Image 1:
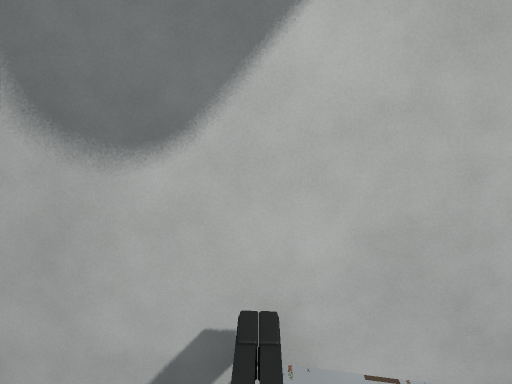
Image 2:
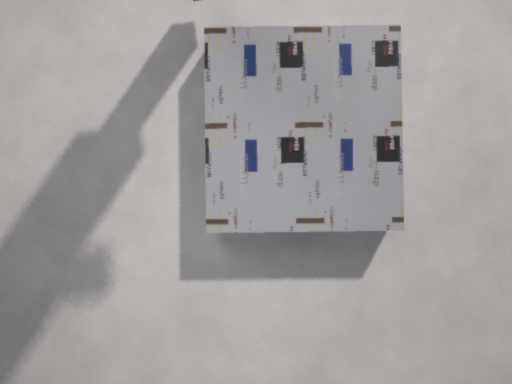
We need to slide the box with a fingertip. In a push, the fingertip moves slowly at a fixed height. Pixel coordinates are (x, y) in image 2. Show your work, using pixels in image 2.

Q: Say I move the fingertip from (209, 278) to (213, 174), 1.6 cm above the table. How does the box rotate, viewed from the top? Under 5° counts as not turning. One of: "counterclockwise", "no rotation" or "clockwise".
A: Center of mass: (301, 131)
Looking along the push, its line passes 4.9 cm left of the center of mass.
Pushing on the left turns it clockwise.
Answer: clockwise
